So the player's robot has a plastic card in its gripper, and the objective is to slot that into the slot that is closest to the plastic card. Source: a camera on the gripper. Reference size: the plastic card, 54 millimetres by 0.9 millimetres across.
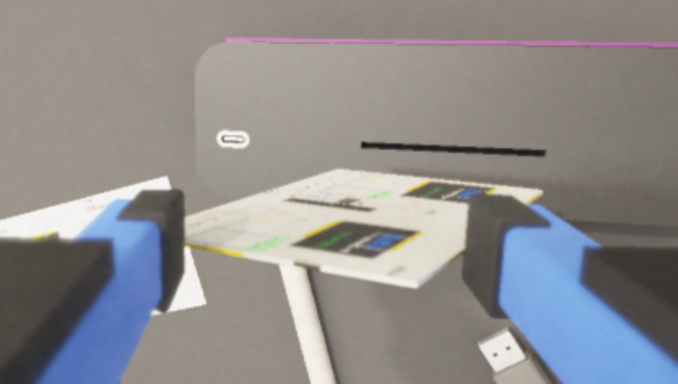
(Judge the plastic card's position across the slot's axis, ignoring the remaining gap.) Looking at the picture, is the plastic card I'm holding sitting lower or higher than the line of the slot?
lower
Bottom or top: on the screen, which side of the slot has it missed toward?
bottom
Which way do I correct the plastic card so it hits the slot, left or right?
right
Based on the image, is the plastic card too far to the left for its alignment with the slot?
Yes
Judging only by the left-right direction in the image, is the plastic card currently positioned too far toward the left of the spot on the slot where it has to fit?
Yes
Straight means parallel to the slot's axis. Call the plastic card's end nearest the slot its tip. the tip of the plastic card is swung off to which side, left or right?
right
